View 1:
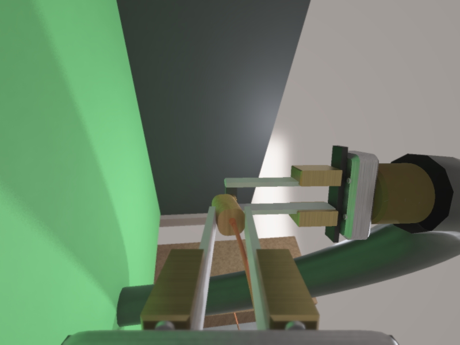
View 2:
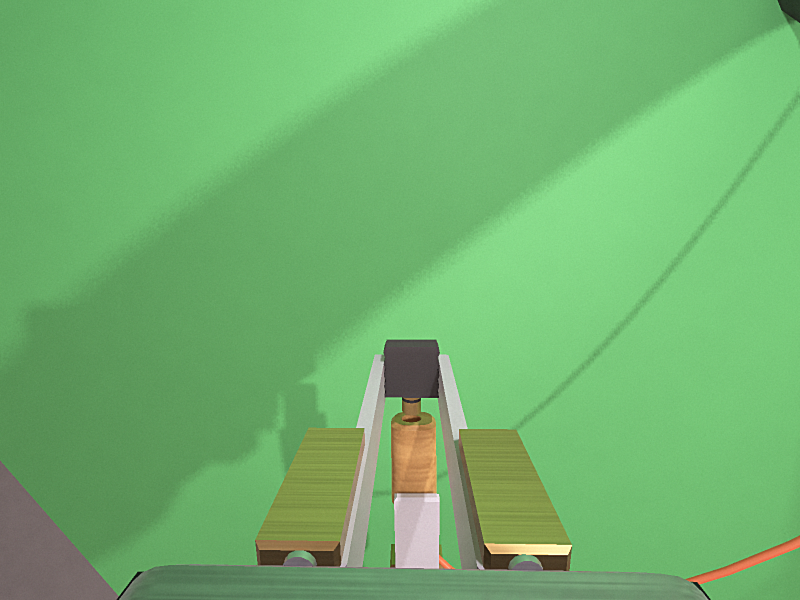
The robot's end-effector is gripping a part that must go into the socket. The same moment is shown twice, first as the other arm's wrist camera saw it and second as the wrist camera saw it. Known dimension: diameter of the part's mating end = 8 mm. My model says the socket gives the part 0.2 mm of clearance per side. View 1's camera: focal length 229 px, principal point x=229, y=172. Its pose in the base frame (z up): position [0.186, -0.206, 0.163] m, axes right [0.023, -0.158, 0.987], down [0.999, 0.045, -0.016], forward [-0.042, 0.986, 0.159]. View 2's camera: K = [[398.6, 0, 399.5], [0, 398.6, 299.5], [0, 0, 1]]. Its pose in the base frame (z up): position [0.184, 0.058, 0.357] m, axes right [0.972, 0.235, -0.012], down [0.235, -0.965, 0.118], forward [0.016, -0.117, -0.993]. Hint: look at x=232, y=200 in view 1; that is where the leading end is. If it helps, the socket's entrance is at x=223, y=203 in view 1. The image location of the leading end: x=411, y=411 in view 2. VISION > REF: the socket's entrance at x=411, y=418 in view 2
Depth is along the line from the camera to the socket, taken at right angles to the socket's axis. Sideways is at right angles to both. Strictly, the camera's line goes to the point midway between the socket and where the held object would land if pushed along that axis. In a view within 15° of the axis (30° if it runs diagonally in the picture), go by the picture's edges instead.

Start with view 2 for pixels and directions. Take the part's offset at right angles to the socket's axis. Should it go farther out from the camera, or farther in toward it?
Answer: Farther out from the camera, 9 mm.

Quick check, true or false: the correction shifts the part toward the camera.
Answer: False

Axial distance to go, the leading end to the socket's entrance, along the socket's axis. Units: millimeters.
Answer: 7 mm

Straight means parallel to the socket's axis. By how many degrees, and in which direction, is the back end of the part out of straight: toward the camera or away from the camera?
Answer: 8°, toward the camera

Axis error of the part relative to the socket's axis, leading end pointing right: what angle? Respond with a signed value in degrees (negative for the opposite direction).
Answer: 0

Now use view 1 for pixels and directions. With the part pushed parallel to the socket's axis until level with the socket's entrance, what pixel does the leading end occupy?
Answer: x=233, y=203

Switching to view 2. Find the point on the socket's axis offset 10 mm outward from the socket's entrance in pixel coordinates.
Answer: x=411, y=396

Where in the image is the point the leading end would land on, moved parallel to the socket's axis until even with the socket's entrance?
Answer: x=411, y=426

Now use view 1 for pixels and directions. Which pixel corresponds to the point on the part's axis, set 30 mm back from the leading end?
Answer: x=230, y=191

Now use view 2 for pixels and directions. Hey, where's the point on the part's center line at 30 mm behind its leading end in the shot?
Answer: x=411, y=343

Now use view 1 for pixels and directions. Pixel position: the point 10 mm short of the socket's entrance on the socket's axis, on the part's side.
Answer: x=221, y=200
